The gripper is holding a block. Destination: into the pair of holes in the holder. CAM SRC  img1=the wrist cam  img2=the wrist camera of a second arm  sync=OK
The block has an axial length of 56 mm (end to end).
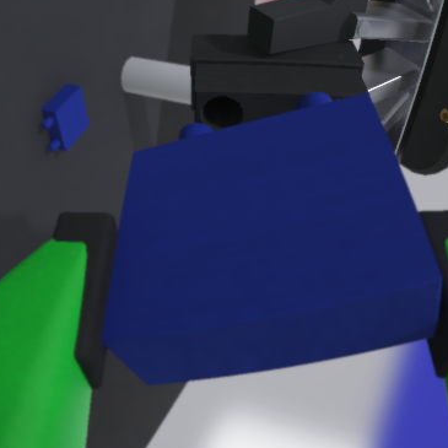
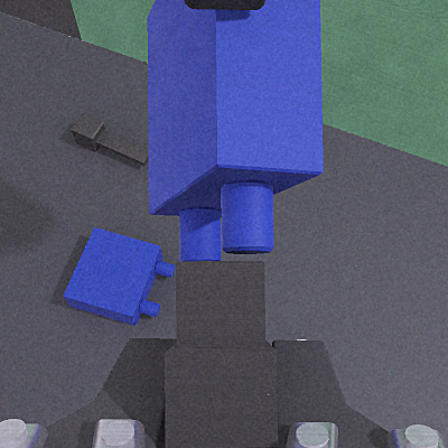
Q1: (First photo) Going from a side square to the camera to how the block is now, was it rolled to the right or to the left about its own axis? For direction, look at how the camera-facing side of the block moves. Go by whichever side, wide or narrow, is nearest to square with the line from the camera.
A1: left
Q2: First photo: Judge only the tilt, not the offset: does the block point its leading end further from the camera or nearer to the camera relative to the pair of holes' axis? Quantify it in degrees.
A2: 0.1° nearer
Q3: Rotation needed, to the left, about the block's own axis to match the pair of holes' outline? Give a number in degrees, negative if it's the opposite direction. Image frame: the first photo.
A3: -19.1
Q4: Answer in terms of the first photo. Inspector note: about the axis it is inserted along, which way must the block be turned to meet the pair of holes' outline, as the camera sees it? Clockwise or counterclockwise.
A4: clockwise
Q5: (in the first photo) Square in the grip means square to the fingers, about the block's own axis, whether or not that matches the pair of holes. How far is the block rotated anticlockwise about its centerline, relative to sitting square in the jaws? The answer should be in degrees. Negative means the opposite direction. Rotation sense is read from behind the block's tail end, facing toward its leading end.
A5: 17.9
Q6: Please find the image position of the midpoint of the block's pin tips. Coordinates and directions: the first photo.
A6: (254,121)
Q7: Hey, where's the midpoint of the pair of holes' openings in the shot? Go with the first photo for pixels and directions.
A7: (282,115)
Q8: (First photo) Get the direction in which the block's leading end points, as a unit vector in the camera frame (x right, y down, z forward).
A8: [0.00, -0.66, 0.75]
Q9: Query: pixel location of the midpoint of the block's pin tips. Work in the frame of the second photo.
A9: (221,258)
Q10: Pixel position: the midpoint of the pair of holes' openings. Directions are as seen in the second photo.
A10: (222,269)
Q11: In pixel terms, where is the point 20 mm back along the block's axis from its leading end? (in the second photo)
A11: (220,153)
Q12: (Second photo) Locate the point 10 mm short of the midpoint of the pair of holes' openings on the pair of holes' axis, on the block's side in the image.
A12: (221,212)
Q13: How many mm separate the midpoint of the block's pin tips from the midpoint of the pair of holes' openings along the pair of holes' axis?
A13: 2.3 mm
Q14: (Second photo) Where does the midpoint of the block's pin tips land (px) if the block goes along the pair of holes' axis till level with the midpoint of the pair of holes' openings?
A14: (221,271)
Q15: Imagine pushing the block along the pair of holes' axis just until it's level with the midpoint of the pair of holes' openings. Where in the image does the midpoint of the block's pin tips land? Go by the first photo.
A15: (254,115)
